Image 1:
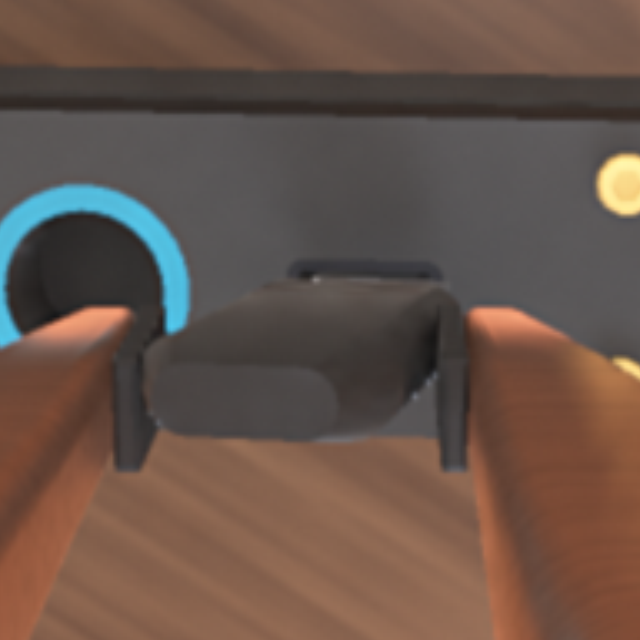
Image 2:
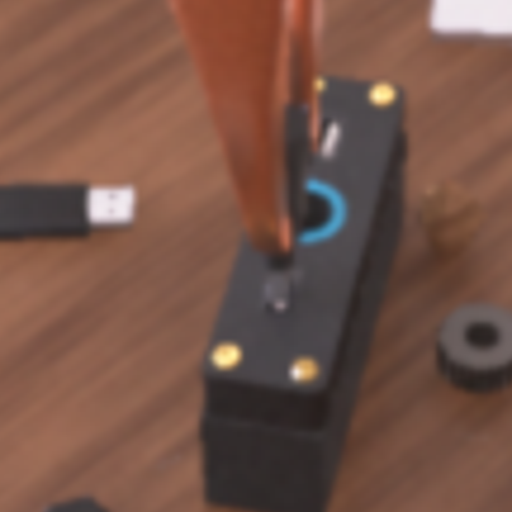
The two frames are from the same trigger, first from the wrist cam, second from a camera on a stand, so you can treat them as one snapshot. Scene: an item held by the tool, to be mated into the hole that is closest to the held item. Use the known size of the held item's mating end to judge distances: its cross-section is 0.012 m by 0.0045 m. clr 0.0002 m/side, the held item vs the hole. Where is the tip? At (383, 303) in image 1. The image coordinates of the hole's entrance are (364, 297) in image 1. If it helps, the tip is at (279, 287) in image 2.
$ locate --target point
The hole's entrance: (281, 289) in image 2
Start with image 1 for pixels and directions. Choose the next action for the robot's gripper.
Tilt the item's tail end 7° right and 3° down in the image, pivoting on its tip. Move the item 2 mm left. Then push it straight in.
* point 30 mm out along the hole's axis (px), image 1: (334, 367)
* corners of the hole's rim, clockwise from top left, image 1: (297, 270), (431, 273), (430, 325), (297, 321)
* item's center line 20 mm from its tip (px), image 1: (336, 336)
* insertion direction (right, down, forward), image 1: [0.06, -0.20, 0.98]
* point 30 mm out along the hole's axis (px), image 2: (279, 202)
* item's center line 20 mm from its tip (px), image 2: (284, 223)
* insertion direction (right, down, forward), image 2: [0.03, 0.58, 0.81]
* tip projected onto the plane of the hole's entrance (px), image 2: (279, 296)
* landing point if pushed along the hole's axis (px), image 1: (386, 297)
